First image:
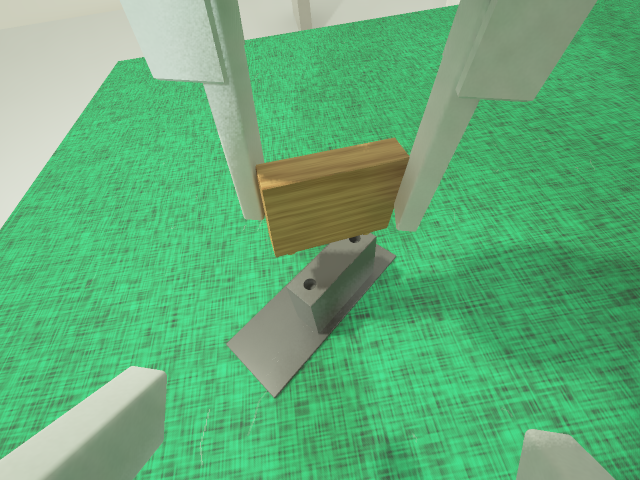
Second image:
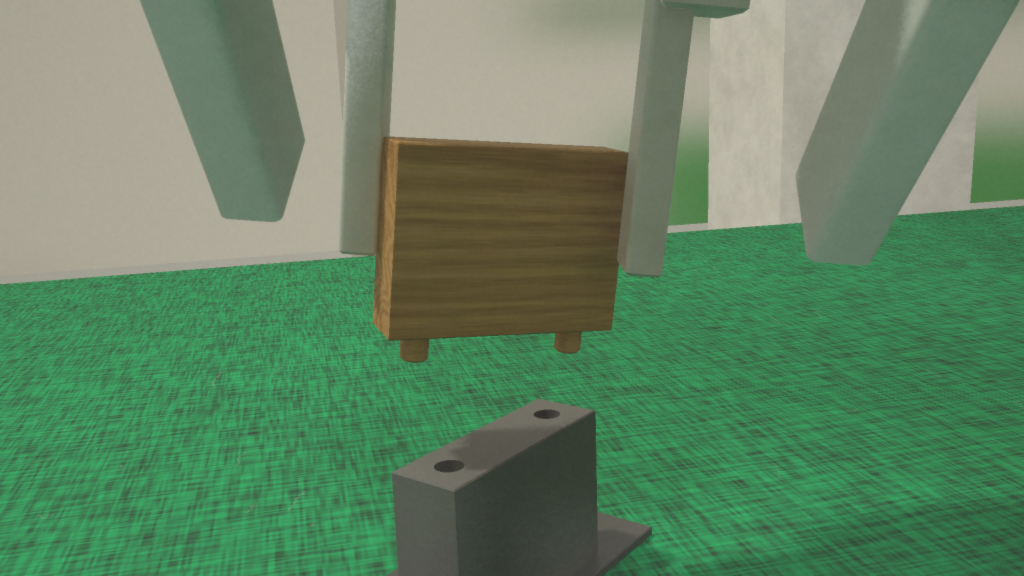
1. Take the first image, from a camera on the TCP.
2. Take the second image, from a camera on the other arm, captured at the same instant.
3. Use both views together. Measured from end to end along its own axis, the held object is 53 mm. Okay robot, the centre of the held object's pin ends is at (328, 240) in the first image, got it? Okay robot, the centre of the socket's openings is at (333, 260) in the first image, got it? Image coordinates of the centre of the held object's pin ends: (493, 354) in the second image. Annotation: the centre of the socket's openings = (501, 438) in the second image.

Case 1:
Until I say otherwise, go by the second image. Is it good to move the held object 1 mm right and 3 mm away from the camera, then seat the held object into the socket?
Not yet. Tilt the held object's top 7 degrees left, pivoting on its bottom. Roll it 30 degrees counterclockwise, as seen from its top. Then make that move, and guide it straight in.
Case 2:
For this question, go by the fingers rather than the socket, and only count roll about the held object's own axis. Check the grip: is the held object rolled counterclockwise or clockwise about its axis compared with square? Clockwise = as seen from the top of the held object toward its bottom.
counterclockwise
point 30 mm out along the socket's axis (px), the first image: (330, 229)
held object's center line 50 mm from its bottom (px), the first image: (333, 167)
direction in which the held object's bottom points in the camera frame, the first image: [-0.02, 0.58, 0.82]
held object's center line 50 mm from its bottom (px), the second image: (508, 158)
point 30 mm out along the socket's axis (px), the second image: (497, 328)
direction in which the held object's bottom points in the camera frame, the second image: [-0.08, 0.97, 0.23]
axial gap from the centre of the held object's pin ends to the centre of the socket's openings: 24 mm
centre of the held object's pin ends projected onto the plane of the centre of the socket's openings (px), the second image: (496, 442)
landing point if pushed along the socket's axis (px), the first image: (331, 263)
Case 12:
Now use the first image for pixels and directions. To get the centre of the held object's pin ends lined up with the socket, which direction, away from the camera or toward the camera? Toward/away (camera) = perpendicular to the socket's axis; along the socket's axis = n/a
away
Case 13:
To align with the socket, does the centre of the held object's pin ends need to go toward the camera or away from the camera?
away
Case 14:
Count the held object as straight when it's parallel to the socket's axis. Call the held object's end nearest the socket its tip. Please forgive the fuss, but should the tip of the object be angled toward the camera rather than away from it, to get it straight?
Yes
